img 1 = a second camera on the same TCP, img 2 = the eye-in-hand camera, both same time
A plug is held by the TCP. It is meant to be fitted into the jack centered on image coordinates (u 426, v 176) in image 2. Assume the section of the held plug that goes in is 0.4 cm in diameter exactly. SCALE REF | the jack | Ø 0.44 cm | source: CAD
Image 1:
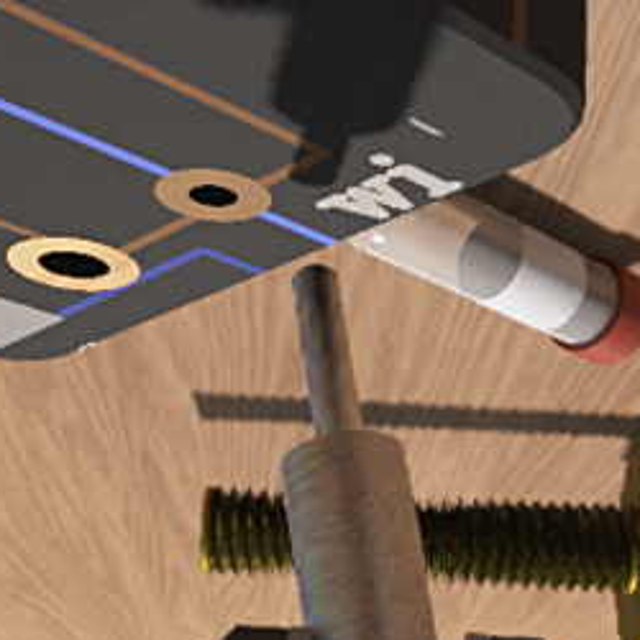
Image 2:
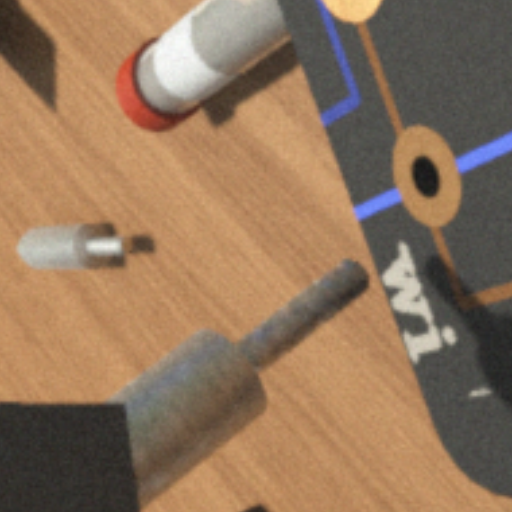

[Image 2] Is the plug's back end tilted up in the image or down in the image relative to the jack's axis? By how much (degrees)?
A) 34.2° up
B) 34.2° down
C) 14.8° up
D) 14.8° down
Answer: D
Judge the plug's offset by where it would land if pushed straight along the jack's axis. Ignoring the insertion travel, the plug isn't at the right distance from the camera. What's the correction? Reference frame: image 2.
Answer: Bring it closer to the camera.
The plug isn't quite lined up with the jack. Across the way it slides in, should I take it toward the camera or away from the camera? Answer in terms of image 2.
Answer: toward
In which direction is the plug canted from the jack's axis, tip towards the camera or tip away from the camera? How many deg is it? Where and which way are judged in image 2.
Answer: 0.8° towards
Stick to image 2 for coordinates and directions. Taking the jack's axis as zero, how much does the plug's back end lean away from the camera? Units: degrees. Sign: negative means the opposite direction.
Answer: +0.8
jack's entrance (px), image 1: [213, 195]
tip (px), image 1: [314, 272]
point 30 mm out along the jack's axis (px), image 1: [191, 530]
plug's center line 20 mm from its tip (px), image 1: [346, 481]
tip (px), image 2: [358, 272]
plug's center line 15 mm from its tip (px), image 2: [252, 355]
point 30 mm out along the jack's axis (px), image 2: [166, 271]
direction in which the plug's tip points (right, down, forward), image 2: [0.75, -0.59, 0.30]
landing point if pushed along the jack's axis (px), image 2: [411, 252]
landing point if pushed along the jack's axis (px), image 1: [317, 198]
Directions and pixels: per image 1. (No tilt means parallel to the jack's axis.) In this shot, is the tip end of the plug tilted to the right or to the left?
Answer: It's tilted to the left.
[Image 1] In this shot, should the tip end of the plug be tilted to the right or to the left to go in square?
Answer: It should be tilted to the right.
